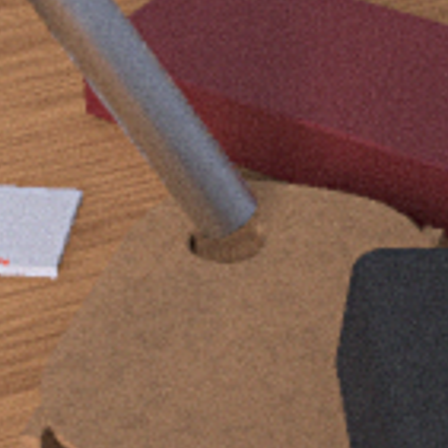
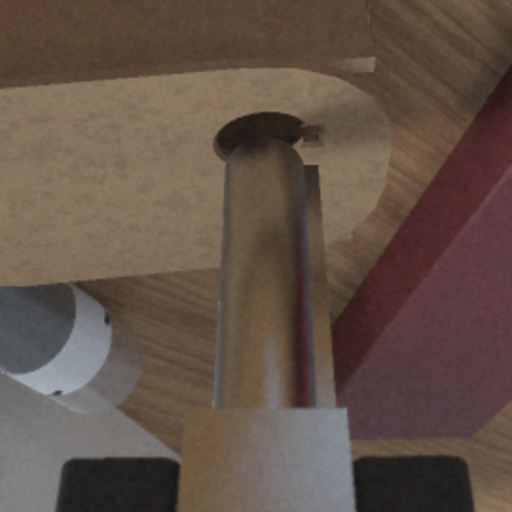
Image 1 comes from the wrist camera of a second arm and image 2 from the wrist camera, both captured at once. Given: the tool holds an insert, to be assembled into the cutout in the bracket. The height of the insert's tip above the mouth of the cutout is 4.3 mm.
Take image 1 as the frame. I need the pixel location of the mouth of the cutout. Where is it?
(226, 238)
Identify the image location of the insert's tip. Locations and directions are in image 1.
(230, 218)
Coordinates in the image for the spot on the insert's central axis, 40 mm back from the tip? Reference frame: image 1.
(91, 29)
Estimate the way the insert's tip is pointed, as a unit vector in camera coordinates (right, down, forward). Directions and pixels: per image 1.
[0.56, 0.74, 0.37]
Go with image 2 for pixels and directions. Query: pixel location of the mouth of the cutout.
(262, 141)
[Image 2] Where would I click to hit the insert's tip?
(264, 172)
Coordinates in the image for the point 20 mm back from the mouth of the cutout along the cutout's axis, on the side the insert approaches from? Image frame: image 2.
(280, 274)
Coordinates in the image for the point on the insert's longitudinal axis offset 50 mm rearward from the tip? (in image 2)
(265, 406)
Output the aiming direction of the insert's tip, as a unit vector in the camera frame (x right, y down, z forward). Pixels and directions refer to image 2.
[-0.04, -0.61, 0.79]
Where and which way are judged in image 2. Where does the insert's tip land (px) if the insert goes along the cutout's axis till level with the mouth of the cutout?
(261, 144)
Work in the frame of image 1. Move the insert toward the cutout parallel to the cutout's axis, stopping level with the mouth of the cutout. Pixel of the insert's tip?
(231, 240)
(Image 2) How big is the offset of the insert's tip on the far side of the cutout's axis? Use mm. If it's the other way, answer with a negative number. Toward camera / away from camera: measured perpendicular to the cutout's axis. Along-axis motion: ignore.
1
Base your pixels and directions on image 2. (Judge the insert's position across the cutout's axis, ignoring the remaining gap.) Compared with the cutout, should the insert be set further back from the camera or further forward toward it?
Further forward
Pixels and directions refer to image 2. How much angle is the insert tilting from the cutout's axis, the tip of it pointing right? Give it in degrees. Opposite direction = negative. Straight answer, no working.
3.6
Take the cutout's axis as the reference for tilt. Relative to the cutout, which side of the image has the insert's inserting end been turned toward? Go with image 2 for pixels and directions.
Right
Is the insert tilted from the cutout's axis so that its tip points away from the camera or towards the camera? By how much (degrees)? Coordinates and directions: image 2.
Away, 30.4°
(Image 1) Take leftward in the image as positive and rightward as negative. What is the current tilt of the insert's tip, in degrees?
-30.2°
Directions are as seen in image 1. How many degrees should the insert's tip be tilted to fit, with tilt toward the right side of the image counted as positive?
-30.2°
